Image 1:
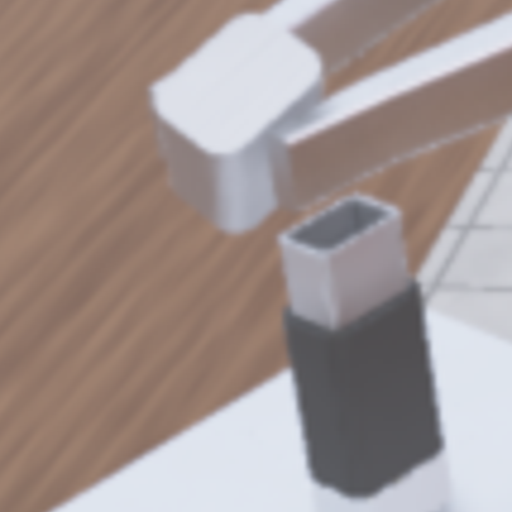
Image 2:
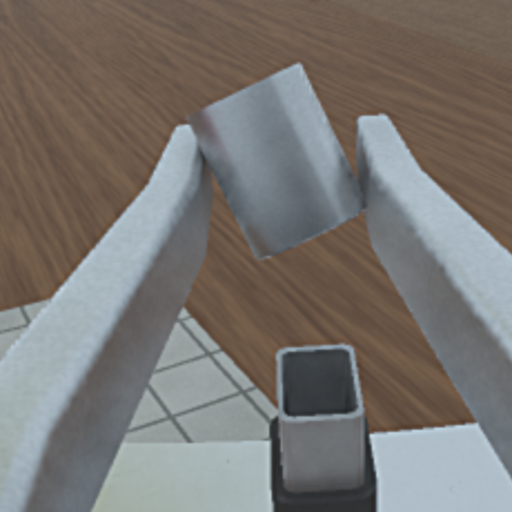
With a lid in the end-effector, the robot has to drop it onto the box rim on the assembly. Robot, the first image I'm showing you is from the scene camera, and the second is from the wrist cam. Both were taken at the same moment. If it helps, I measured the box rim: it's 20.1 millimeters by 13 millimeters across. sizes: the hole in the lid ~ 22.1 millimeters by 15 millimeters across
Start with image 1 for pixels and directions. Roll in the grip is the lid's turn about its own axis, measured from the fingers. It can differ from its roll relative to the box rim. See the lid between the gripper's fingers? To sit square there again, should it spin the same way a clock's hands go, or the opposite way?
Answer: It should spin the opposite way to a clock's hands, by 4°.

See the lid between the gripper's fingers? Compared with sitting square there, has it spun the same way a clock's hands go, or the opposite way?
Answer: It has spun the same way as a clock's hands, by 4°.

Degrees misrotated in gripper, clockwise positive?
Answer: +4°

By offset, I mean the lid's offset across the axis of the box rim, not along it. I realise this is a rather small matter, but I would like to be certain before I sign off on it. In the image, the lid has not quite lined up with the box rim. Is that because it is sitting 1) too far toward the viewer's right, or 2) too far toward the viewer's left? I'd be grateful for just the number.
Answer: 2

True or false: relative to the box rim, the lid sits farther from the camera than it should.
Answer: False

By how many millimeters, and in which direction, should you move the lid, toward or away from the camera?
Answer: 9.9 mm away from the camera

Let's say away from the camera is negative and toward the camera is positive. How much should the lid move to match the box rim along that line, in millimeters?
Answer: -9.9 mm

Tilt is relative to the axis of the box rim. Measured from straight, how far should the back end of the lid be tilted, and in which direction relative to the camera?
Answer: 29°, away from the camera

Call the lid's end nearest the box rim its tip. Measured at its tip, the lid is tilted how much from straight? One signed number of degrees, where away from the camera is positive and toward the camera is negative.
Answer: +29°

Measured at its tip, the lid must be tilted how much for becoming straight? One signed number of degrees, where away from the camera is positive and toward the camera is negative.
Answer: -29°
